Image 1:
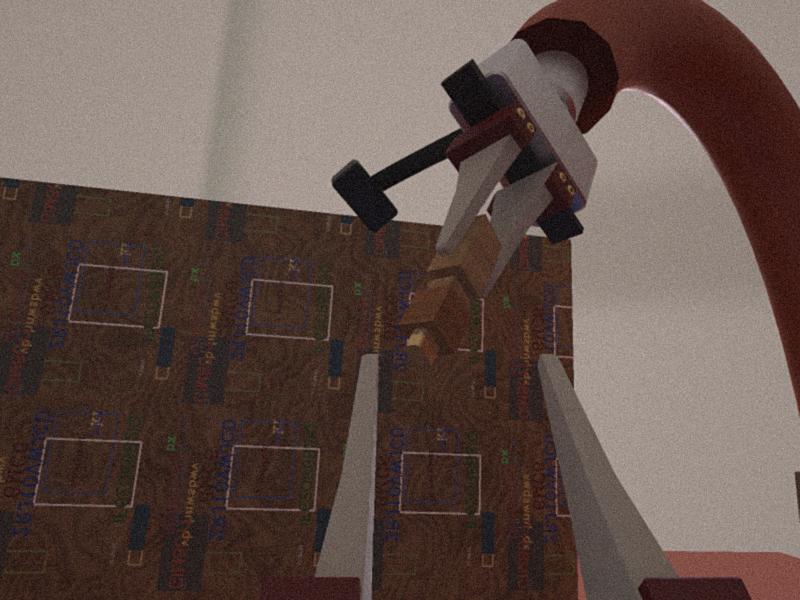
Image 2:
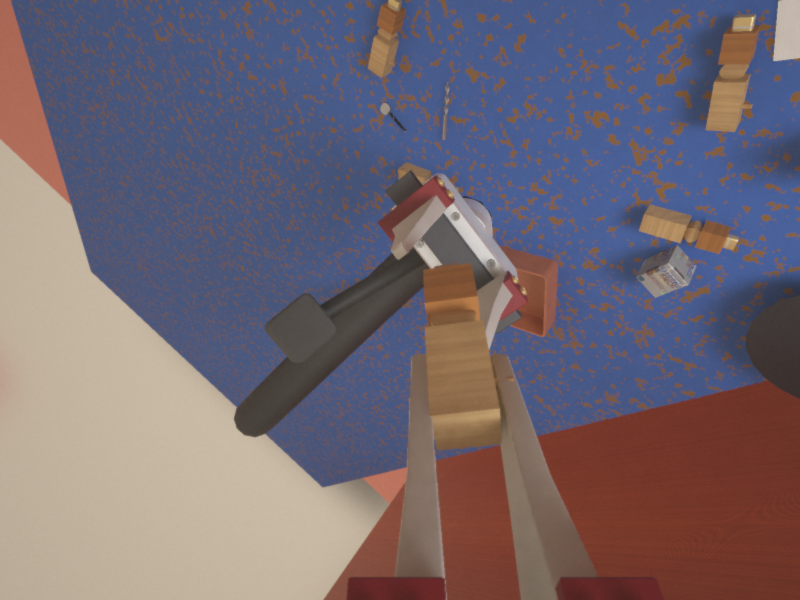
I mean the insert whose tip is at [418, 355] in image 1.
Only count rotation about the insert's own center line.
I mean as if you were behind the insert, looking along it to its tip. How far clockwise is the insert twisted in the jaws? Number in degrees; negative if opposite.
-10
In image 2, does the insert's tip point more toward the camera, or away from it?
Away
